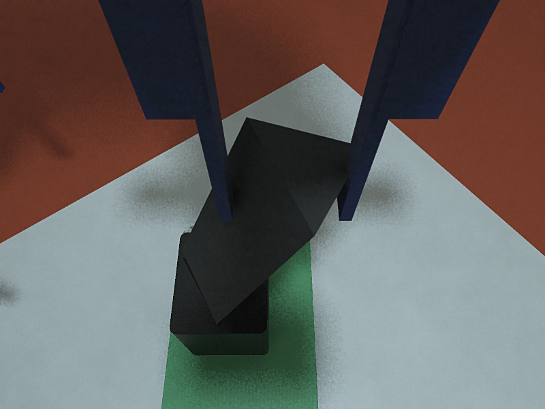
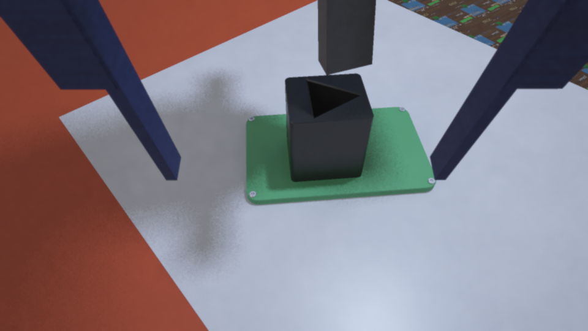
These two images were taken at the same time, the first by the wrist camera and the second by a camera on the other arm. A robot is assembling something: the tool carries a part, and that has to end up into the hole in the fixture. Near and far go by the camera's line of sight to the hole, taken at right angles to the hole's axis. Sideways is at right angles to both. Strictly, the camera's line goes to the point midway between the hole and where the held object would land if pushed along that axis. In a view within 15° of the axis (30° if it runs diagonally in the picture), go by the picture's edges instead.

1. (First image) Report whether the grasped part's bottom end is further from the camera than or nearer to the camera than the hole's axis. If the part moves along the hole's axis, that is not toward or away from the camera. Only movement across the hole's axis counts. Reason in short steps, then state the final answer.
The first image: tip at [219, 277], hole at [221, 279]
The second image: tip at [338, 66], hole at [327, 96]
Let g be the gap along the axis, d the offset away from the first image's camera, and s the offset to the right in the first image
s ≈ -0.4 mm
In the first image it looks 1.4 mm out along the axis: 0.34 g + 0.94 d = 1.4
In the second image it looks 20.6 mm out along the axis: 0.77 g - 0.33 d + 0.54 s = 20.6
Solving: g = 24.0 mm, d = -7.2 mm
So: nearer
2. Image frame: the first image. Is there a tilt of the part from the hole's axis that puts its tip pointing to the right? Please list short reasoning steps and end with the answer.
Tip at [219, 277]
50 mm back along its center line: [251, 238]
If it were straight, that would be at [205, 235]
The difference has a component of 42.4 px to the right
At about 2.53 px/mm, that's 42.4 / 2.53 = 16.8 mm
Its upper end leans asin(16.8 / 50) = 20° that way, so its tip points to the left
So: no
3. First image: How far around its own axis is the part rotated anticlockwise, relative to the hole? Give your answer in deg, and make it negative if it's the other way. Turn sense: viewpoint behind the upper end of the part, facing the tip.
0
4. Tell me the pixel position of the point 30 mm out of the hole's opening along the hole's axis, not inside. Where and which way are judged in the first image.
[214, 259]
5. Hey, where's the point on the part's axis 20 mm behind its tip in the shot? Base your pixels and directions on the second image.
[339, 35]
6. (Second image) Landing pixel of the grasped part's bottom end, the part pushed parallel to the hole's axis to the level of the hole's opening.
[336, 94]
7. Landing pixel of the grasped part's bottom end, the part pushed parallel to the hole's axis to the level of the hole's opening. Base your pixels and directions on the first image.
[224, 291]
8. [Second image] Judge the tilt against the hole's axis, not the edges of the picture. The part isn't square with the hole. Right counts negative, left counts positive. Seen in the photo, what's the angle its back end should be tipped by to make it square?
-4°
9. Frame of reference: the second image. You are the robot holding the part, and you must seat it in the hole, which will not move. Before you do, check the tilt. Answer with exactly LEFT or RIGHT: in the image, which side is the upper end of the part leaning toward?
LEFT
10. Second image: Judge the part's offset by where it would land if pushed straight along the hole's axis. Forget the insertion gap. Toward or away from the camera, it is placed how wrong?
Too far away from the camera
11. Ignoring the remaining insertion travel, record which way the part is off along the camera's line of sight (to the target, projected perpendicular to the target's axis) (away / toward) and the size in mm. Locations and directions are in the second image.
Away, 3.5 mm
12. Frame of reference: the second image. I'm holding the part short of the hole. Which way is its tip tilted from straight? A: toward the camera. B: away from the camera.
A
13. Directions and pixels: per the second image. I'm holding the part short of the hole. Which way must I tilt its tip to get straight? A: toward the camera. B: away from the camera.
B
